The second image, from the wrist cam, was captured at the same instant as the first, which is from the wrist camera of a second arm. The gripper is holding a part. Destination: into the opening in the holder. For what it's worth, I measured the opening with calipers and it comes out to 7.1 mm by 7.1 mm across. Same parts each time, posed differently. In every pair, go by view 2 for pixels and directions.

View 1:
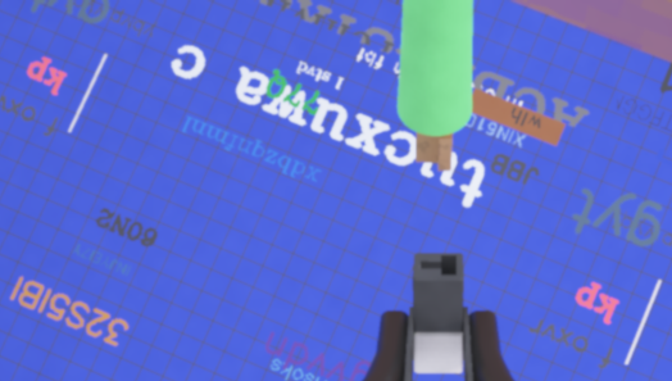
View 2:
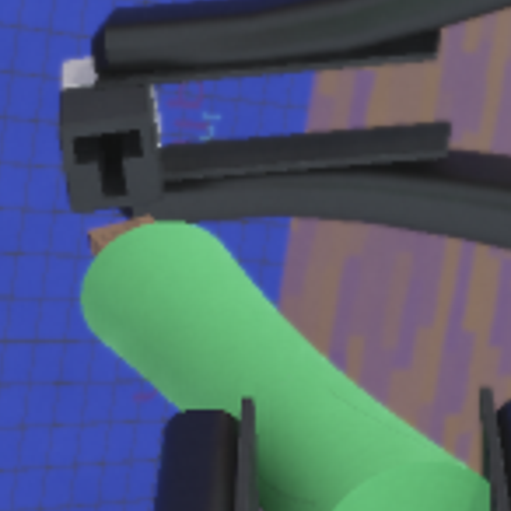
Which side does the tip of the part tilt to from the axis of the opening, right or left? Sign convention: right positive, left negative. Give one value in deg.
-16
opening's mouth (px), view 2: x=110, y=165
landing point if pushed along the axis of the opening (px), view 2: x=122, y=171
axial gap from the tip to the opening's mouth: 23 mm

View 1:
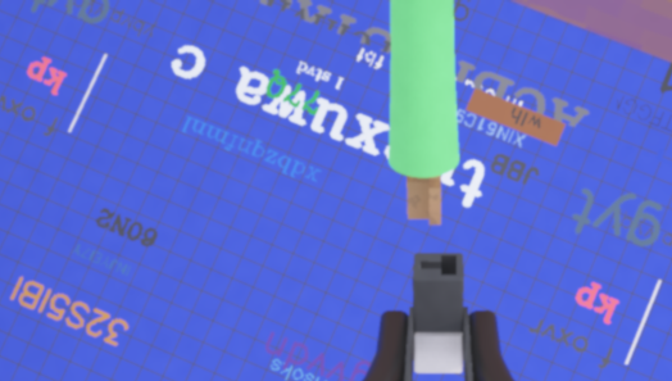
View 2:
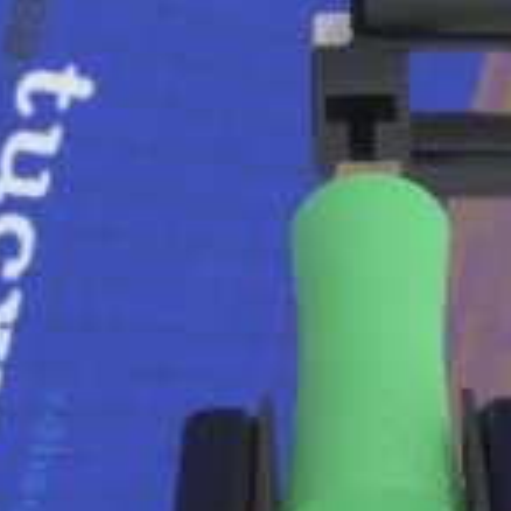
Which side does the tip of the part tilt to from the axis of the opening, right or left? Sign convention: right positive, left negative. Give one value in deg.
1
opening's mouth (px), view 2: x=361, y=128
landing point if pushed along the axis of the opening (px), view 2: x=367, y=152
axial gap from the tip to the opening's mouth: 11 mm

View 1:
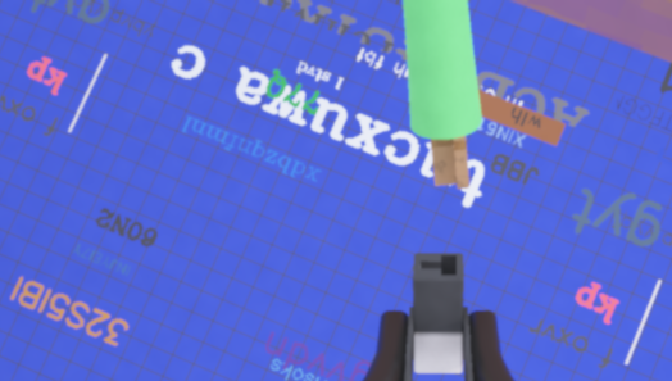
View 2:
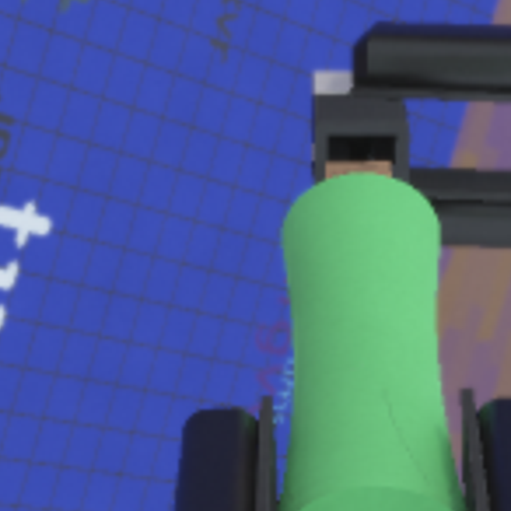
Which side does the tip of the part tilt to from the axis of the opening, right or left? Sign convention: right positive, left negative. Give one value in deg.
2
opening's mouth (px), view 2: x=361, y=168
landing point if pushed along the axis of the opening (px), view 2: x=353, y=145
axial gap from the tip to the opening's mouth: 18 mm

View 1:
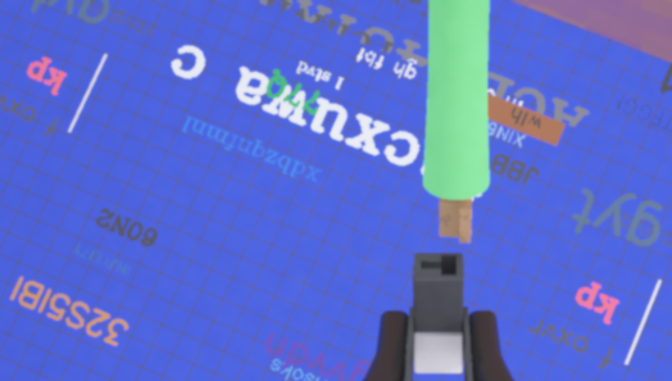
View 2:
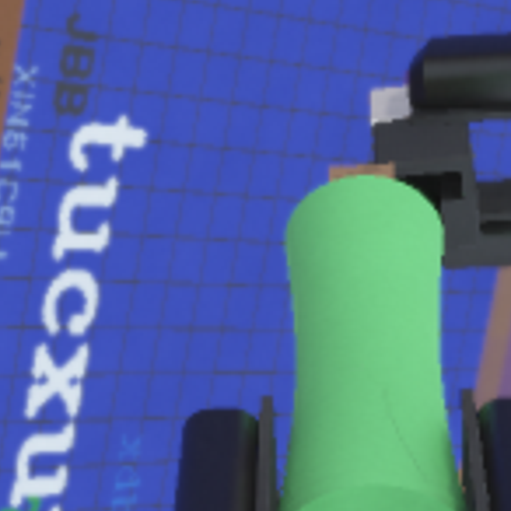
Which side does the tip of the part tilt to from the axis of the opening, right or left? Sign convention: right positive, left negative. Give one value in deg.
0
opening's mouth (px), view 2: x=428, y=207
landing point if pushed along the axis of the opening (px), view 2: x=362, y=183
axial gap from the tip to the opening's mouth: 3 mm

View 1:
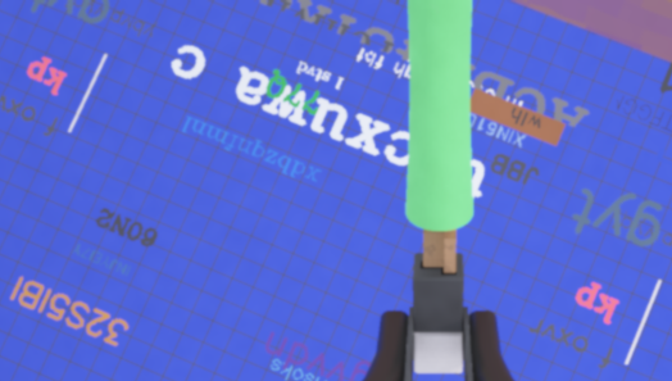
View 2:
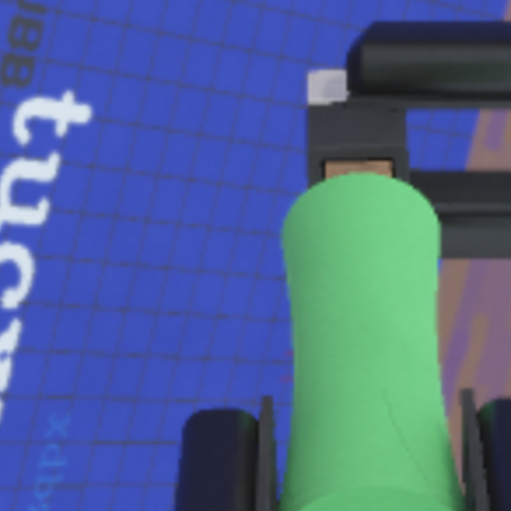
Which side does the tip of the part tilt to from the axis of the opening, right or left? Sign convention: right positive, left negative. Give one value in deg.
0
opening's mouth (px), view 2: x=358, y=193
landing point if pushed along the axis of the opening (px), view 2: x=358, y=190
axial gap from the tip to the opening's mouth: 0 mm

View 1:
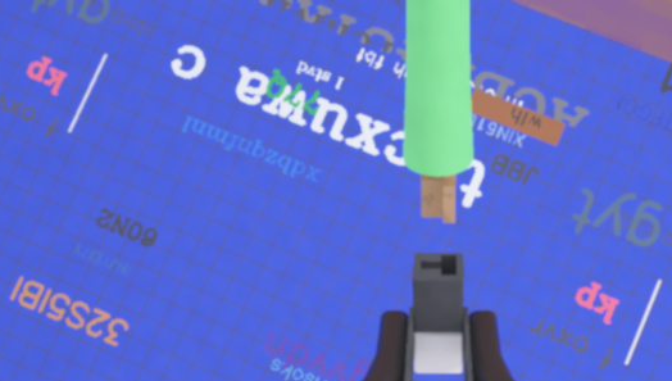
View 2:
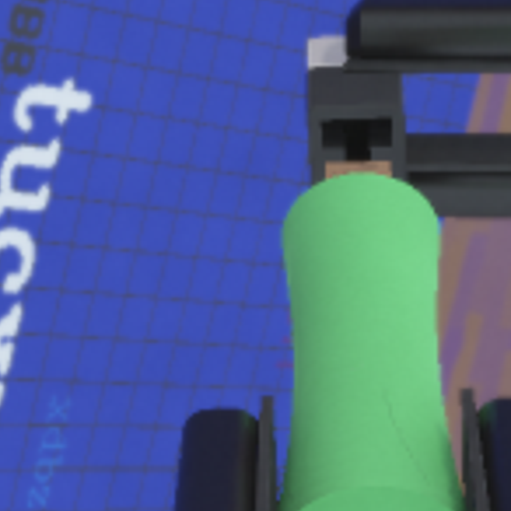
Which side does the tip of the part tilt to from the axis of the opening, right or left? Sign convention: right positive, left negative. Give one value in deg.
0
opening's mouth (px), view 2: x=357, y=152
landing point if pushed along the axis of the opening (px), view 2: x=357, y=152
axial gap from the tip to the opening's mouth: 11 mm
